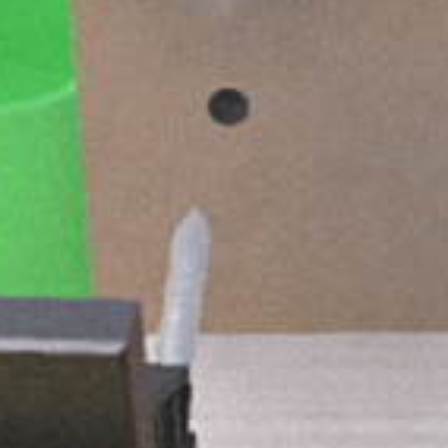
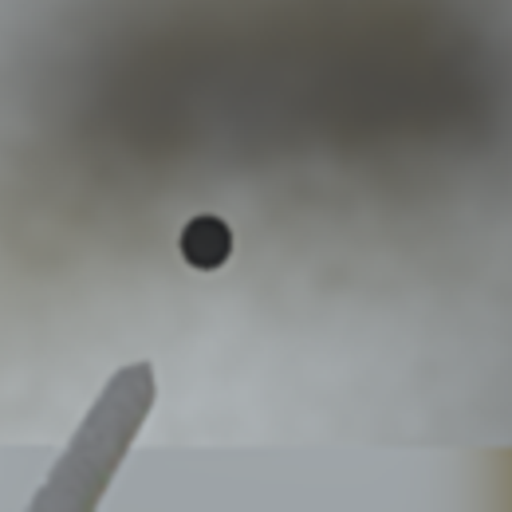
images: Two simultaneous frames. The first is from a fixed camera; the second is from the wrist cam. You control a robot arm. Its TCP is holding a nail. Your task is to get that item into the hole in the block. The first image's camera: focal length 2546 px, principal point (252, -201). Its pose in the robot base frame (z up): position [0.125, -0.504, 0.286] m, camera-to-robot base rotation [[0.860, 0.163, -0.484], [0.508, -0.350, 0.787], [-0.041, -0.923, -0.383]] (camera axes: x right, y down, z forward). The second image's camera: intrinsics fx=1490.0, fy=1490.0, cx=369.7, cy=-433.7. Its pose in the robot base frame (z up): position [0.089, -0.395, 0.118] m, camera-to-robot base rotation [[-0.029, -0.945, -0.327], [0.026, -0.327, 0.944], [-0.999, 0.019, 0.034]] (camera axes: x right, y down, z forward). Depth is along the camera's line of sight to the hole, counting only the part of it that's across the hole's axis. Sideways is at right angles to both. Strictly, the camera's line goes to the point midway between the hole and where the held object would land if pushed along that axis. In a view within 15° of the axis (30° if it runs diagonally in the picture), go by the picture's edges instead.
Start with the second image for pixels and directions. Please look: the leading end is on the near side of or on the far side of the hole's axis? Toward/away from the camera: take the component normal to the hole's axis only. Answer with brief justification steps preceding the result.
The second image: leading end at (147, 364), hole at (206, 242)
The first image: leading end at (195, 210), hole at (228, 107)
Let g be the gap along the axis, d the offset away from the second image's camera, and s the offset to the right in the second image
s ≈ 0.1 mm
In the second image it looks 9.5 mm out along the axis: 0.3 g + 0.95 d = 9.5
In the first image it looks 11.4 mm out along the axis: 0.5 g - 0.29 d + 0.82 s = 11.4
Solving: g = 24.0 mm, d = 2.4 mm
=> far side
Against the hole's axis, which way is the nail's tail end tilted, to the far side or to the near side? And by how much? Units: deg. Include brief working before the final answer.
Leading end at (147, 364)
20 mm back along its center line: (77, 481)
If it were straight, that would be at (90, 480)
The difference has a component of 8.0 px to the far side
At about 16.65 px/mm, that's 8.0 / 16.65 = 0.5 mm
Its tail end leans asin(0.5 / 20) = 1° that way, so its leading end points to the near side
=> 1 deg to the far side
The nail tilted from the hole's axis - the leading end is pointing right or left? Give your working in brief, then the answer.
Leading end at (147, 364)
20 mm back along its center line: (77, 481)
If it were straight, that would be at (90, 480)
The difference has a component of 11.3 px left
At about 15.67 px/mm, that's 11.3 / 15.67 = 0.7 mm
Its tail end leans asin(0.7 / 20) = 2° that way, so its leading end points right
=> right
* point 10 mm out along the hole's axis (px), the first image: (223, 150)
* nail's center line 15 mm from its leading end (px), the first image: (185, 283)
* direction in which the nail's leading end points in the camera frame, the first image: [0.05, -0.34, 0.94]
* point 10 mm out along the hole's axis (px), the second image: (189, 276)
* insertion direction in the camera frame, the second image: [0.04, 0.15, 0.99]
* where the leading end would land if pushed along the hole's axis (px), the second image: (195, 267)
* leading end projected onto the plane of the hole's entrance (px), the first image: (209, 99)
